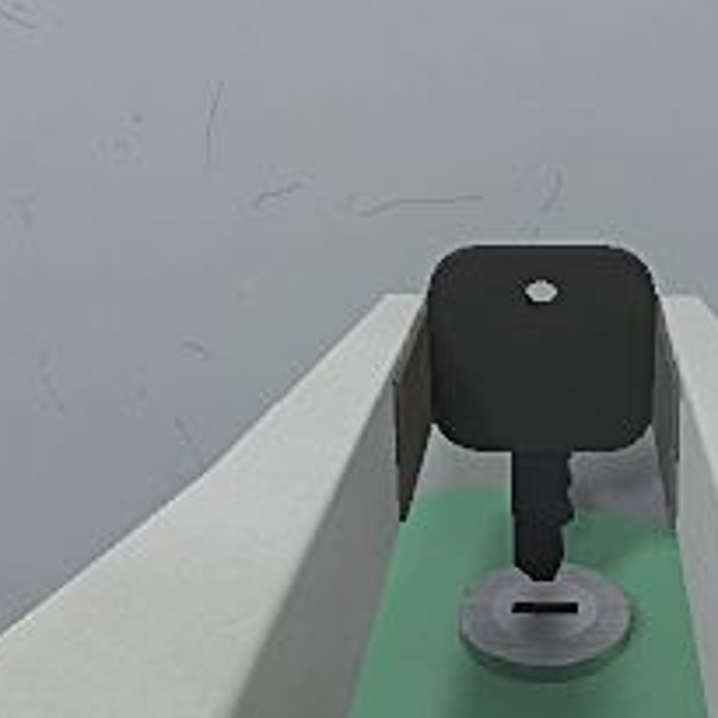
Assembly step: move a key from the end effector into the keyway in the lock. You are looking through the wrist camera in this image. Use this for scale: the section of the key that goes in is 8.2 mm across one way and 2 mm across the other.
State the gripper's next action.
Move the key 5.2 mm toward the viewer. Then slide it straight in.
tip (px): (544, 577)
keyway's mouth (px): (544, 608)
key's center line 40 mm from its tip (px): (541, 322)
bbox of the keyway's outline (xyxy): [511, 603, 577, 614]
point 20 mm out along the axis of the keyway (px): (543, 489)
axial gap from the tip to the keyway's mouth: 1.5 mm
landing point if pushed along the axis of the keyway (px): (544, 586)
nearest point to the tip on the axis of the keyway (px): (544, 600)
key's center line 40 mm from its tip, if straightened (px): (541, 322)
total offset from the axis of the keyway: 5.2 mm
